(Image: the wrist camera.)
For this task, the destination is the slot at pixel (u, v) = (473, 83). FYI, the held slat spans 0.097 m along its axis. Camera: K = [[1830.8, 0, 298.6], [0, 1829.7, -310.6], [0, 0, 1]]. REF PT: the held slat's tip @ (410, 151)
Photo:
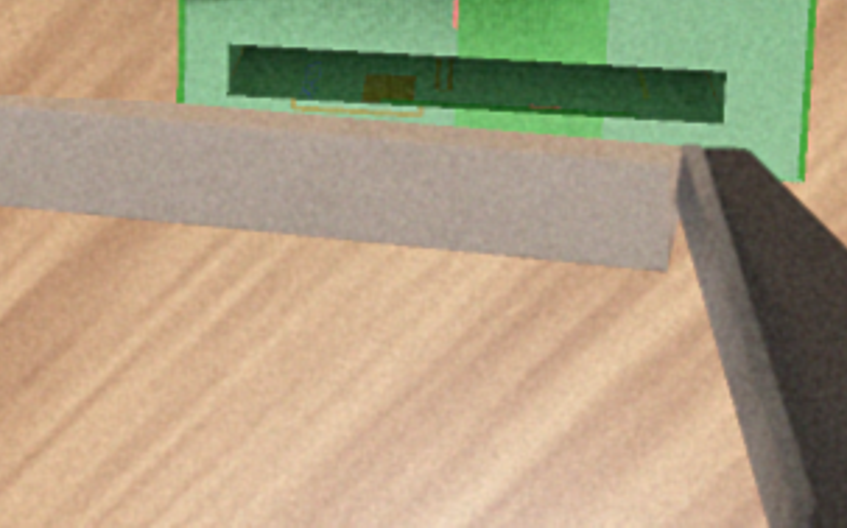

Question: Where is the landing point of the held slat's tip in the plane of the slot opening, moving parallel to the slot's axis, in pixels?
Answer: (415, 94)

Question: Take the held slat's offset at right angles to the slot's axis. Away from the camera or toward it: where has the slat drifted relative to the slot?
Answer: Away from it

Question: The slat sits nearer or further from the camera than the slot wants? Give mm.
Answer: Further, 2.0 mm.

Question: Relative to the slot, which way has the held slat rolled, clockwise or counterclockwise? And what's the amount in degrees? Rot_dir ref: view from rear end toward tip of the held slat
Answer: 0°

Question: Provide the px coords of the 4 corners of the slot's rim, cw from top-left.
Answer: (228, 43), (726, 71), (723, 124), (227, 95)

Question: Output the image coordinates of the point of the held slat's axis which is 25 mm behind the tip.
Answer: (374, 155)

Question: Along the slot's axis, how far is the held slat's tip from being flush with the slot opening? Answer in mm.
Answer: 18.4 mm

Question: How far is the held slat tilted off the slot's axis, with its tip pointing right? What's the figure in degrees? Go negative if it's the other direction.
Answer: +8

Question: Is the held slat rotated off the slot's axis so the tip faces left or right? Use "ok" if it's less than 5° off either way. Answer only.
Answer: Right

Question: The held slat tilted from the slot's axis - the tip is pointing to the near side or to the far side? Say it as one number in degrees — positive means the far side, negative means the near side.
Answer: +21

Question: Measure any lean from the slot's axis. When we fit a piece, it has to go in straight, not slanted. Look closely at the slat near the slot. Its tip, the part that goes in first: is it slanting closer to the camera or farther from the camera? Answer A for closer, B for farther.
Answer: B

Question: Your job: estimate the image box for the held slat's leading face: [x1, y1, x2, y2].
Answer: [153, 101, 683, 206]

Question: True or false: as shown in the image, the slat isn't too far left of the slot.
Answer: False

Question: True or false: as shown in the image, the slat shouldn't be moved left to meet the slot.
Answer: True

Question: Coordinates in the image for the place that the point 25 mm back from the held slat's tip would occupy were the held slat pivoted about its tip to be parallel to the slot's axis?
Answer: (402, 246)

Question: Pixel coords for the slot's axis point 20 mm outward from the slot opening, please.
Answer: (473, 145)
